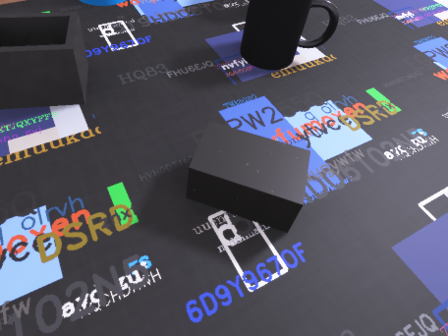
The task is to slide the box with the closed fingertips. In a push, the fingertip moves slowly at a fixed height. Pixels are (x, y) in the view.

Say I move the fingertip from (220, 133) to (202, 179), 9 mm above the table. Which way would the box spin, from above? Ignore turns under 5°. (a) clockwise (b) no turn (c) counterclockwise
c
